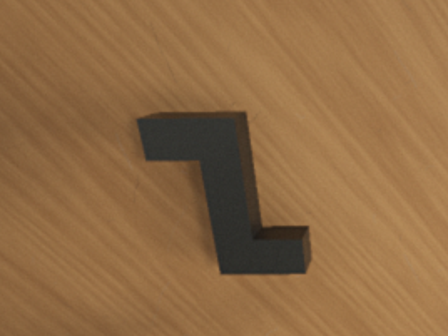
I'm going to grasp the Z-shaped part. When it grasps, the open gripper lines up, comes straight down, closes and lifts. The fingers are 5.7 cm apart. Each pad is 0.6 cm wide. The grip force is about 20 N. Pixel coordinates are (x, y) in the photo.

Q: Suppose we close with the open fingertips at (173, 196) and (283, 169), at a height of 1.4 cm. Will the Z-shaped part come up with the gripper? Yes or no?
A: Yes
